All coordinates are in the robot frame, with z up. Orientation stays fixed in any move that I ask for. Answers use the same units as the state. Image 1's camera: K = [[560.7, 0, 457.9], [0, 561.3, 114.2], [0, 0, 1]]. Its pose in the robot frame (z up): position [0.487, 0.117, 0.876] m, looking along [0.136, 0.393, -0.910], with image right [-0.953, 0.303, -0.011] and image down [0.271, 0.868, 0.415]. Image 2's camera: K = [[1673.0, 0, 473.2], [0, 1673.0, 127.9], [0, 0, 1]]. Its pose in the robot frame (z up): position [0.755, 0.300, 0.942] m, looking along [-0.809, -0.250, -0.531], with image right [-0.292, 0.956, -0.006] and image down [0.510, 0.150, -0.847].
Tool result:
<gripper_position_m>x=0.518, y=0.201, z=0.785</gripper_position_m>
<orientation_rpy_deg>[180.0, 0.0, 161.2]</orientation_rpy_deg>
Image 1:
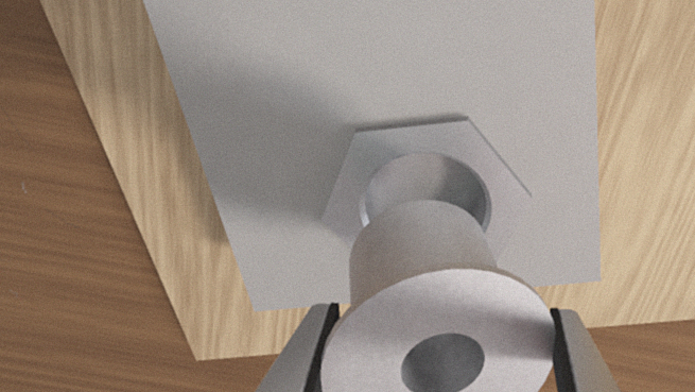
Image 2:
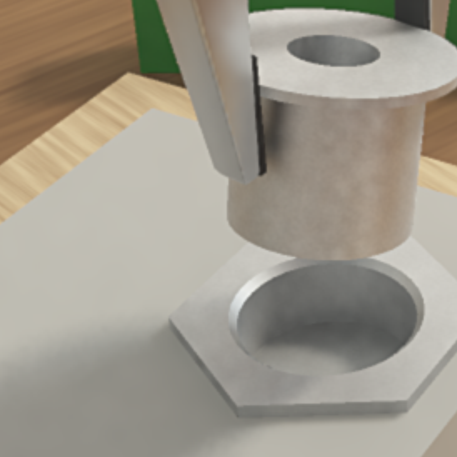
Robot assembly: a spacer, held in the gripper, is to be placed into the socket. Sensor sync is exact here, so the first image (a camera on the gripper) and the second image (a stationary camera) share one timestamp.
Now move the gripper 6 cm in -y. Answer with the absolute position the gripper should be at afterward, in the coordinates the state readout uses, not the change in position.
x=0.518, y=0.141, z=0.785
